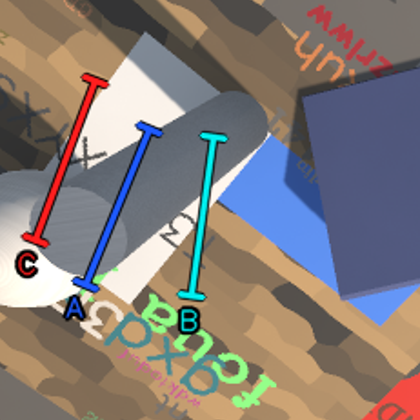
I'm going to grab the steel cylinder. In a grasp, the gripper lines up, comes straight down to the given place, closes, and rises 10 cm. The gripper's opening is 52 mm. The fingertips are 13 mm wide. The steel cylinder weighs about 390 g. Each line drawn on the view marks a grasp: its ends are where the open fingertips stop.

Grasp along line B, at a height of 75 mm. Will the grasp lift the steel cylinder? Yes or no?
No
